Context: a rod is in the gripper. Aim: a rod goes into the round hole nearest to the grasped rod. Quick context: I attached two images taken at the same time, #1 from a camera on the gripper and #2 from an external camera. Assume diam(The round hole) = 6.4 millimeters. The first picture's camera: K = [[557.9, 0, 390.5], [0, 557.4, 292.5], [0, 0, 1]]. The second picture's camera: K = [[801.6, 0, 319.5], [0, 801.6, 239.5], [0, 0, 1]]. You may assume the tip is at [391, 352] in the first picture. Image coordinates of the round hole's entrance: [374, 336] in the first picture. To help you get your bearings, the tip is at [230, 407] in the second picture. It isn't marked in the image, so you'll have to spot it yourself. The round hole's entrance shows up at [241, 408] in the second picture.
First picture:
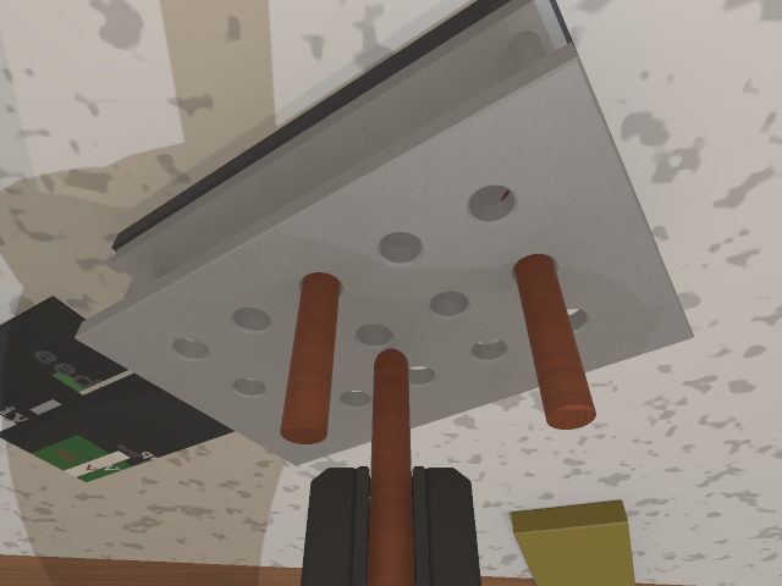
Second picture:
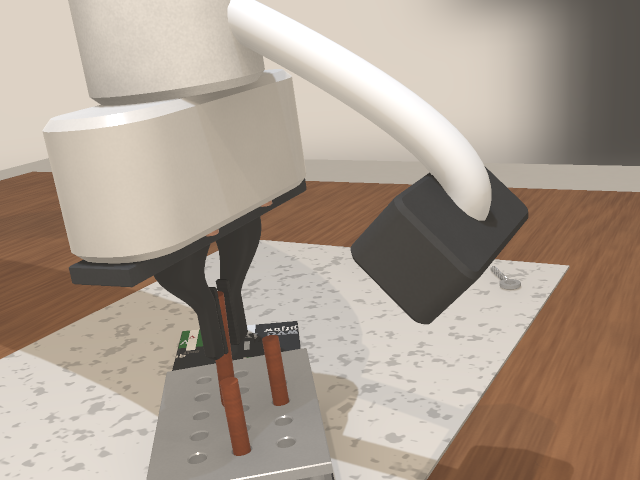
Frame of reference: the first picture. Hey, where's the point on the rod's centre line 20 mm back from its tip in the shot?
[391, 452]
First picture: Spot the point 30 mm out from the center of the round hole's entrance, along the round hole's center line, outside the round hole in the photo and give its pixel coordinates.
[369, 502]
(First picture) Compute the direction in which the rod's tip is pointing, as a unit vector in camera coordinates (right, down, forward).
[0.00, -0.69, 0.72]
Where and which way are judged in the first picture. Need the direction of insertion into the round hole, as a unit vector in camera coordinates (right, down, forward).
[0.00, -0.73, 0.68]
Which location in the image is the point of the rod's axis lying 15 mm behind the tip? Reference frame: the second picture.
[225, 371]
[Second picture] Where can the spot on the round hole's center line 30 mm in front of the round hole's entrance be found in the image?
[227, 335]
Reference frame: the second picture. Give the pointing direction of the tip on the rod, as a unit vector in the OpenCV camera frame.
[0.08, 0.95, 0.31]
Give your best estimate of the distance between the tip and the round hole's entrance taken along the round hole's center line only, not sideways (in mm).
1.6
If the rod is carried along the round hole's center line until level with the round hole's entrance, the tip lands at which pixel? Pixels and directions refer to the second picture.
[230, 411]
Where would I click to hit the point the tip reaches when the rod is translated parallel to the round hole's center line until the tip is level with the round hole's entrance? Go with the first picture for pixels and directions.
[391, 345]
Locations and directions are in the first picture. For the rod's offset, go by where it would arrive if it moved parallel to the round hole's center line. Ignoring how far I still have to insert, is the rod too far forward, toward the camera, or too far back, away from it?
It's too far back.
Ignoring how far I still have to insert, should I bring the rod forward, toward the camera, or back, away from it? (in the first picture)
I should bring it forward.
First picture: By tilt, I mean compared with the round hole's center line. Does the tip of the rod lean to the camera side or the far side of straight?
It leans to the far side, by 4°.
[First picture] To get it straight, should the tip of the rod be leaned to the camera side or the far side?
Lean it 4° to the camera side.
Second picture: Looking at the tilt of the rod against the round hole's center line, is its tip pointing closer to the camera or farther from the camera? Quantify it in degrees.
2° farther
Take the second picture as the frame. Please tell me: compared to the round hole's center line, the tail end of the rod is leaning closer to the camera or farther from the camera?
Closer
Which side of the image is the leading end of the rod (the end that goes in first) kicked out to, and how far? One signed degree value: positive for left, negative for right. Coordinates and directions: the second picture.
3°
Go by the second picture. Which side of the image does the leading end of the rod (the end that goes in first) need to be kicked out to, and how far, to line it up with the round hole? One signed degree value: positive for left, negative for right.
-3°
